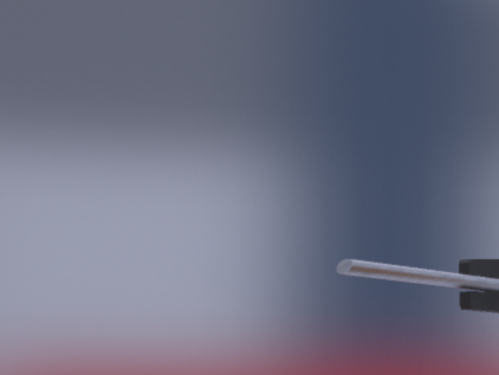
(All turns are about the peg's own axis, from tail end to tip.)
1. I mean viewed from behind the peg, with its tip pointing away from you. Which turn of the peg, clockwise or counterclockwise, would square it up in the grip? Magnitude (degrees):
19° counterclockwise
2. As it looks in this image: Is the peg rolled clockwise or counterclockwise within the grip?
Counterclockwise
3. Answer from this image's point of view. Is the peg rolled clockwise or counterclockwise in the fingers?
Counterclockwise
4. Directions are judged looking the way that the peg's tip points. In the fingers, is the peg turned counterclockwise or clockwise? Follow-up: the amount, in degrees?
19° clockwise
